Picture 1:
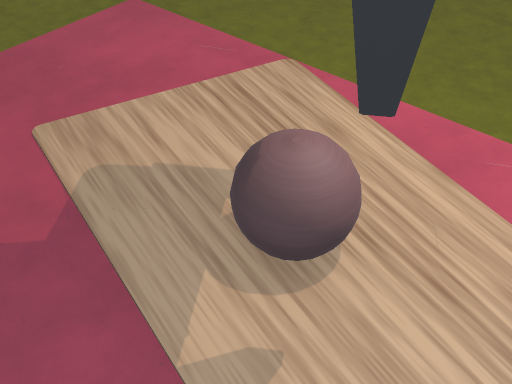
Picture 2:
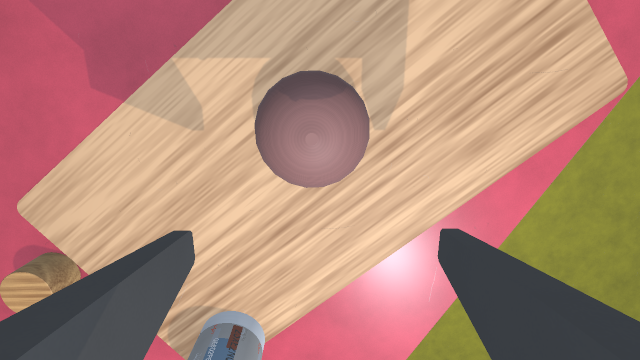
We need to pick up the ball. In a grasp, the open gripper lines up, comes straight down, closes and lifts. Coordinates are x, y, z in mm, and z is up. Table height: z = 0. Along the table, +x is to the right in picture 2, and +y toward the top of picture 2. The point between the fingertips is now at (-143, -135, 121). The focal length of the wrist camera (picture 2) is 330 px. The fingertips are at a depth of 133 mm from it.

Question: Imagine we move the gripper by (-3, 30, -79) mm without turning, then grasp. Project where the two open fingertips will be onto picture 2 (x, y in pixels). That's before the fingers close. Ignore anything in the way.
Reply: (230, 139) and (392, 138)

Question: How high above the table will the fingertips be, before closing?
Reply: 41 mm

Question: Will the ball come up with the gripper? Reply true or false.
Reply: true
